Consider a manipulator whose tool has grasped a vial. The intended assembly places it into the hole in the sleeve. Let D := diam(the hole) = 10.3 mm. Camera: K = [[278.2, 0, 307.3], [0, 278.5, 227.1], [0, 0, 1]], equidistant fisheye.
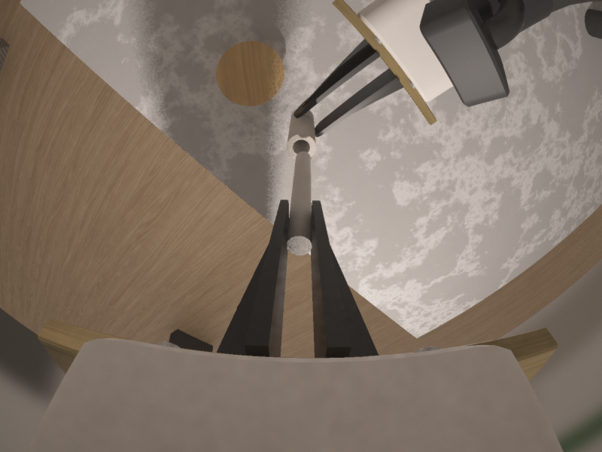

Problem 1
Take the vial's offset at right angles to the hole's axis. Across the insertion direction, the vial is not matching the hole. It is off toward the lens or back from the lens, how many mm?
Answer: Back from the lens, 1.0 mm.

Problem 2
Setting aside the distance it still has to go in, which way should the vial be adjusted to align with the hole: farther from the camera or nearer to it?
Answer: Nearer

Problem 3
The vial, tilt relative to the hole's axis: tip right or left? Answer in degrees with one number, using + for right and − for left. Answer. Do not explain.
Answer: 1

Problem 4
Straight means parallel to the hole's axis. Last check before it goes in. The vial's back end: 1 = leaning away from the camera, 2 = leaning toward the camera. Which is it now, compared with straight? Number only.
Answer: 2

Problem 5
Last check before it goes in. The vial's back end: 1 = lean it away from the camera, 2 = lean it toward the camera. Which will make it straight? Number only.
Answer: 1

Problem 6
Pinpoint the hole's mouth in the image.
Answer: x=301, y=147

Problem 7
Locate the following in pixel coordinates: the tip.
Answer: x=303, y=157

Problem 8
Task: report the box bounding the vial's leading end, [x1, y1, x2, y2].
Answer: [296, 151, 309, 163]

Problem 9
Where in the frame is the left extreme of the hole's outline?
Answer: x=292, y=147

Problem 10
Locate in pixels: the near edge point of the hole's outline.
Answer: x=301, y=139

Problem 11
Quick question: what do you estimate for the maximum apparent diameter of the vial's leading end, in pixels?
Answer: 13 px

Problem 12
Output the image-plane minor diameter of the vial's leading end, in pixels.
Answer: 12 px

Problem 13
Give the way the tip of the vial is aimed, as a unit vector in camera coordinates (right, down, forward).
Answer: [0.00, -0.59, 0.81]

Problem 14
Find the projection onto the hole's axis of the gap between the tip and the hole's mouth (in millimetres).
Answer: 11.6 mm

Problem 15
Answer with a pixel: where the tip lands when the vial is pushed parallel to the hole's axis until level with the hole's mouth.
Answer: x=303, y=149
